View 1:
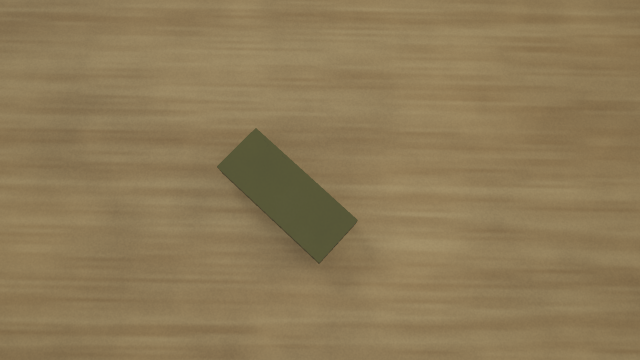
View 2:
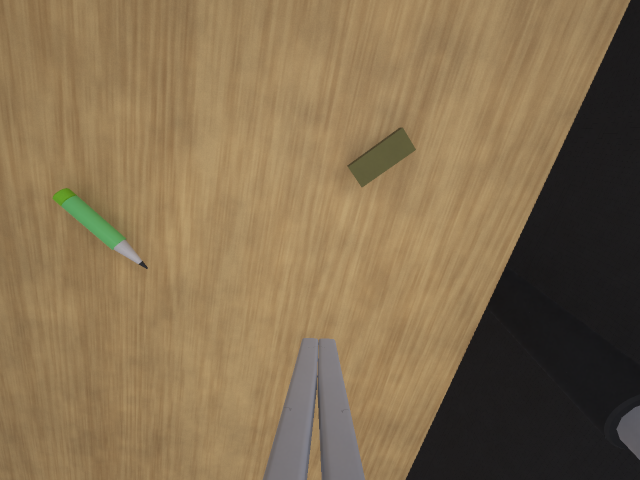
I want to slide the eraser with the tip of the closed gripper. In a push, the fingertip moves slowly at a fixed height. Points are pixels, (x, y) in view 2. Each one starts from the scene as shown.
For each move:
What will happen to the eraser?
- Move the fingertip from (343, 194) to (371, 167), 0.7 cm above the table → It slides along with almost no turn.
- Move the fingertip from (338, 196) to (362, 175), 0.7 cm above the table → It slides along with almost no turn.
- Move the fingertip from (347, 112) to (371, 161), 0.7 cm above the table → It slides, and turns counterclockwise by about 30° (seen from above).
